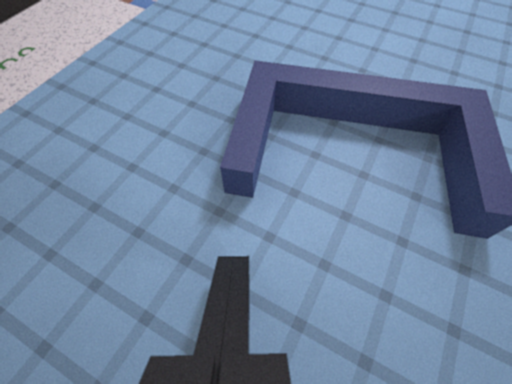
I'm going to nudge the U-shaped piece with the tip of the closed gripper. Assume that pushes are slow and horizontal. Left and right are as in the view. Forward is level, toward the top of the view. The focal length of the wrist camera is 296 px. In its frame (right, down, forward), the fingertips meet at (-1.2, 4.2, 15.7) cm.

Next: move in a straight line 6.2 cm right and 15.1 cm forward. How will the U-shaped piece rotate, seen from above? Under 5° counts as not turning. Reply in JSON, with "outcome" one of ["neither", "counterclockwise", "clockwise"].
{"outcome": "clockwise"}

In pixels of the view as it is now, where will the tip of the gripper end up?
(319, 81)

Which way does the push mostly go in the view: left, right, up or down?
up

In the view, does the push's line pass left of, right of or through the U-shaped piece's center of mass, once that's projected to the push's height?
Left of it
